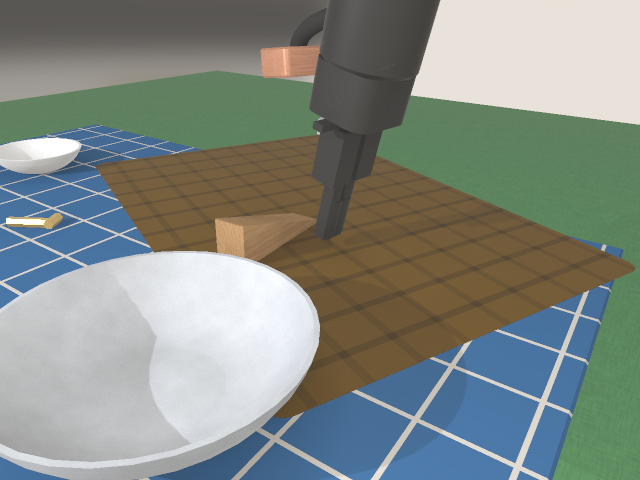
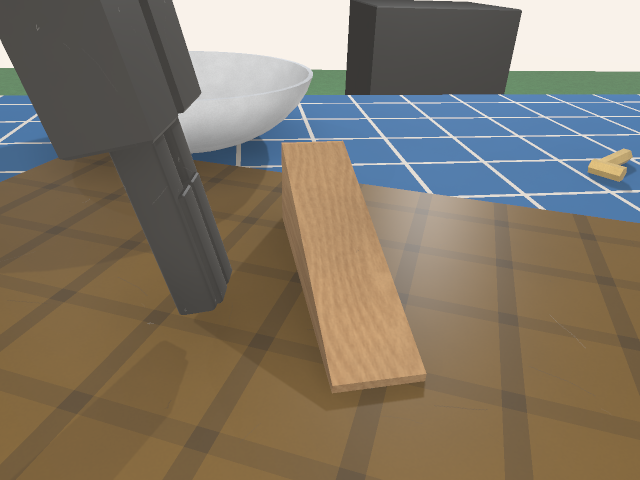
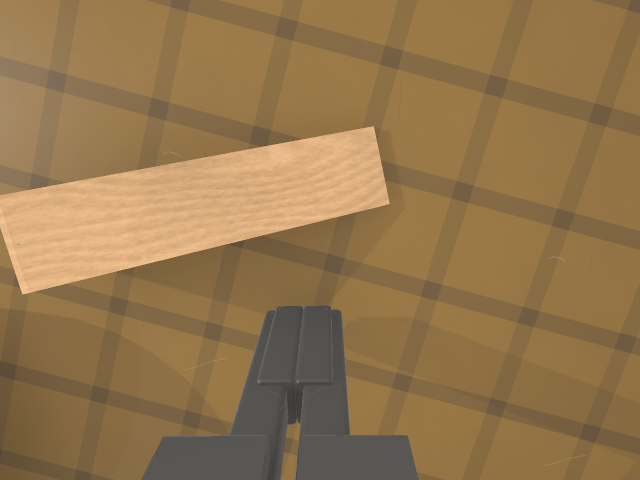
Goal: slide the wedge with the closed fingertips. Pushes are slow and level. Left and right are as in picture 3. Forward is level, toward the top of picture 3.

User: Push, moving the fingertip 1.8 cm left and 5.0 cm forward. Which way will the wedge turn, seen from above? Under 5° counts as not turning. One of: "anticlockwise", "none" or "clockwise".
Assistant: anticlockwise

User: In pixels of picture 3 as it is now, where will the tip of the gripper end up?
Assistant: (251, 185)

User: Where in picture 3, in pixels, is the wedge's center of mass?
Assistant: (178, 211)

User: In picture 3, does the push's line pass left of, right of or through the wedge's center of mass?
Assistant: Right of it

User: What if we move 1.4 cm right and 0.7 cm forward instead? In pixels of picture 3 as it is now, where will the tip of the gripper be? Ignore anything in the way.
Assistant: (344, 304)

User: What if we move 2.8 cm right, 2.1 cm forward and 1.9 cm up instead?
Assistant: (391, 281)

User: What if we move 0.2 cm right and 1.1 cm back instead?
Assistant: (308, 352)
